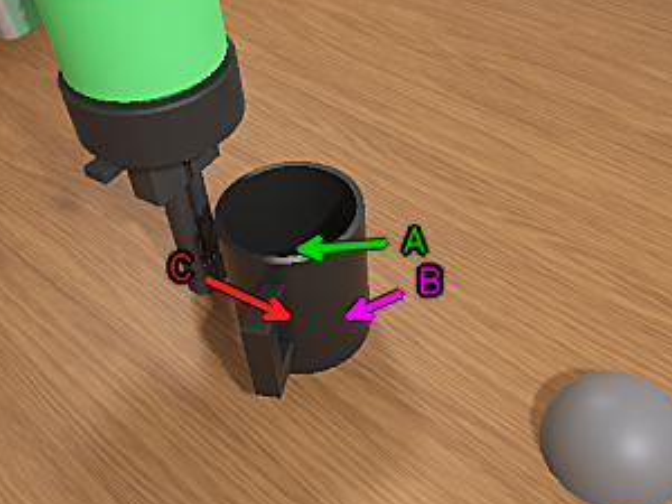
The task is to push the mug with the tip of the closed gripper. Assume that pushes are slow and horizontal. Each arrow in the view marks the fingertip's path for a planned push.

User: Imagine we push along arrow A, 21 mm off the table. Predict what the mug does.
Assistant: It slides, and turns counterclockwise by about 30° (seen from above).

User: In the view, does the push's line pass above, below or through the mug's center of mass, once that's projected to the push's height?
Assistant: Above it

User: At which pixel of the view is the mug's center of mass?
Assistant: (296, 286)

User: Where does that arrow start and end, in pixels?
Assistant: From (383, 243) to (301, 249)
